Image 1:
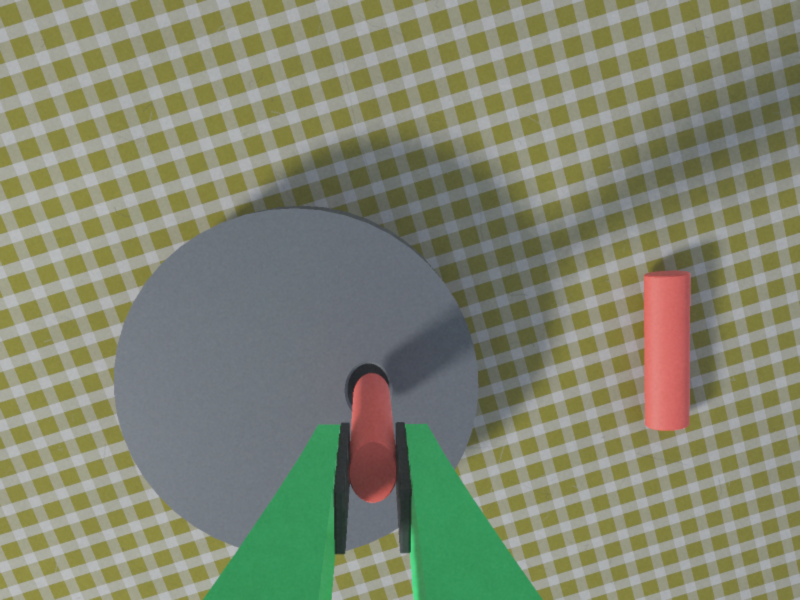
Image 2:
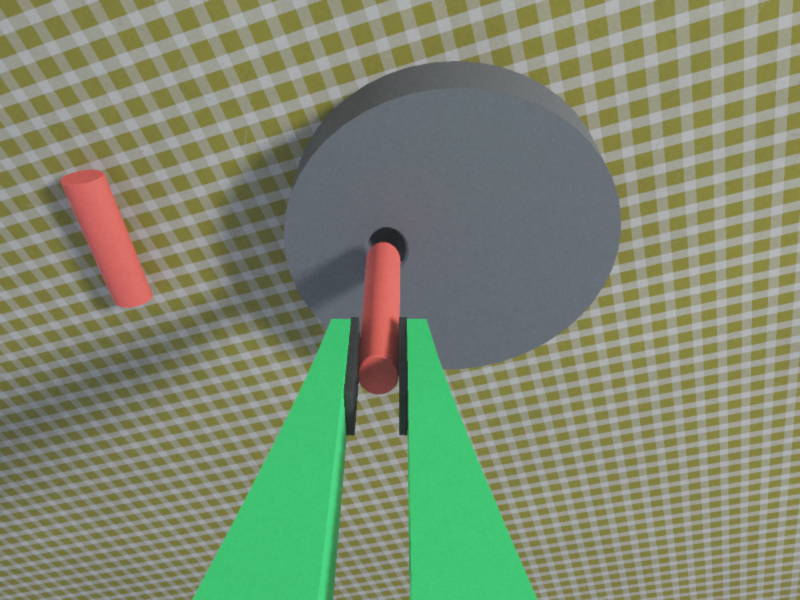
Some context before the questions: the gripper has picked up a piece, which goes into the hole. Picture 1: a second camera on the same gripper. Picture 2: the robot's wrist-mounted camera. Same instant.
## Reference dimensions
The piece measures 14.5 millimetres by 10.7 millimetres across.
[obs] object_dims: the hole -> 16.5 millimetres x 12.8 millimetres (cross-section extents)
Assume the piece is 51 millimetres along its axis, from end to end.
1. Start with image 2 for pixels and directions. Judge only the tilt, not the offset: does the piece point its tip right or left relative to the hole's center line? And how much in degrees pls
0°
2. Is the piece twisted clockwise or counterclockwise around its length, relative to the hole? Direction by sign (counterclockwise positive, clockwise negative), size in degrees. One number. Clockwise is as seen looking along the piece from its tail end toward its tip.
0
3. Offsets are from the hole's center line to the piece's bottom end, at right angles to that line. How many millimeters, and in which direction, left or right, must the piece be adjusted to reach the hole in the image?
0.9 mm, right
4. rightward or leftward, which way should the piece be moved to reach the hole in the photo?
rightward
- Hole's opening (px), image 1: (368, 390)
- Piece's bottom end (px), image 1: (371, 396)
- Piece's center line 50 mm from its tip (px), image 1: (372, 469)
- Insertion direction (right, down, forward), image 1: [-0.05, -0.18, 0.98]
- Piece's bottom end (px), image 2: (383, 260)
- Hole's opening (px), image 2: (386, 250)
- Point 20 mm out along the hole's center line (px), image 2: (385, 288)
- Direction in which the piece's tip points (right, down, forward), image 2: [0.01, -0.63, 0.78]
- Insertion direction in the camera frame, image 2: [0.01, -0.63, 0.78]
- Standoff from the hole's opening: 5.8 mm
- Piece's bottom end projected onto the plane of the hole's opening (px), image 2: (383, 250)
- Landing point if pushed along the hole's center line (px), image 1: (371, 390)
